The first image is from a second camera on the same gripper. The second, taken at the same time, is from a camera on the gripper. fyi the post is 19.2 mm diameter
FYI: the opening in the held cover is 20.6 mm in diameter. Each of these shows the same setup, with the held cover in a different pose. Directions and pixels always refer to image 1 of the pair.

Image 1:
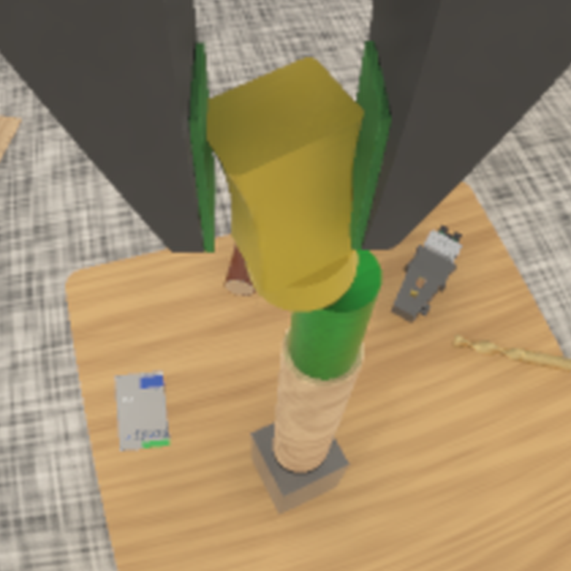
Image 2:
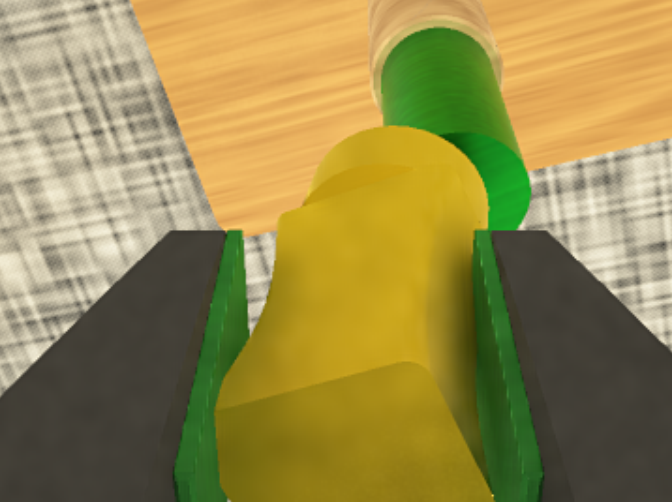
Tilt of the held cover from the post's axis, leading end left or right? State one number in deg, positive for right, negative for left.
8
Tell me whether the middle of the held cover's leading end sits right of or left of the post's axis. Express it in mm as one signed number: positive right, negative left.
-8.2
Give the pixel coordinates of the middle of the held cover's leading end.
(302, 263)
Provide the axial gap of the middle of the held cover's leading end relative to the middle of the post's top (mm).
3.5 mm

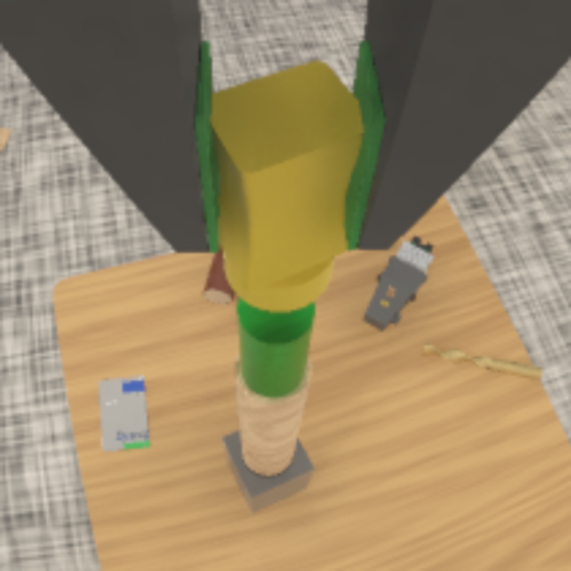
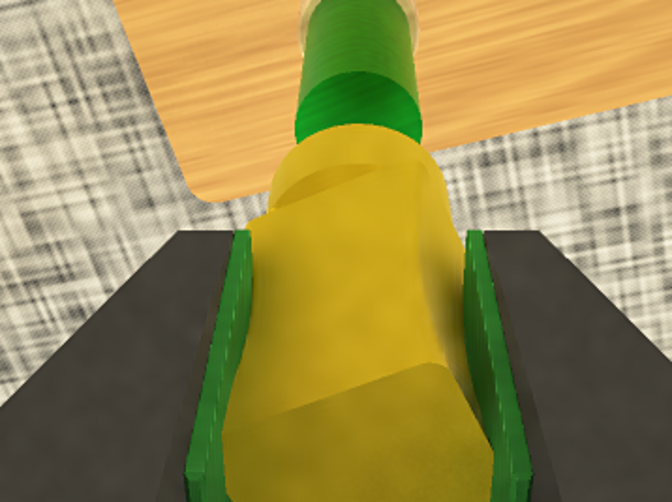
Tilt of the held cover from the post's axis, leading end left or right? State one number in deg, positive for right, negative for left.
0
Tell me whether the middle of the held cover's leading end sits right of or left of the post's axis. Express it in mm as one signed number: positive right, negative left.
0.0
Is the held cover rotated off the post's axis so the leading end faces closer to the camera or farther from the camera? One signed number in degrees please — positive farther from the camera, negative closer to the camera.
0
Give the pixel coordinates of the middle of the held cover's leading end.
(278, 263)
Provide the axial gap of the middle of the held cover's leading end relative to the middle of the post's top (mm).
21.4 mm

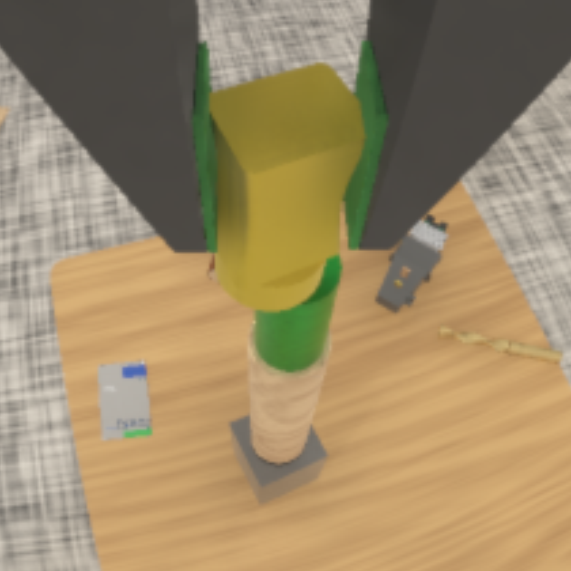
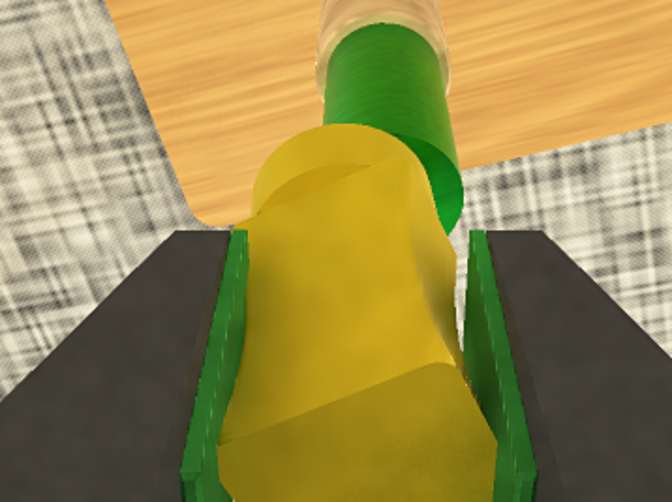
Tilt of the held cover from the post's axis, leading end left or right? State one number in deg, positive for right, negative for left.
-4
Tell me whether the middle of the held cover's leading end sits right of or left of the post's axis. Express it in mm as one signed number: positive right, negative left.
-6.4
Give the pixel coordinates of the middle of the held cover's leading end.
(268, 263)
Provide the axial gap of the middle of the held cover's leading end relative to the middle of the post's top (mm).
0.9 mm
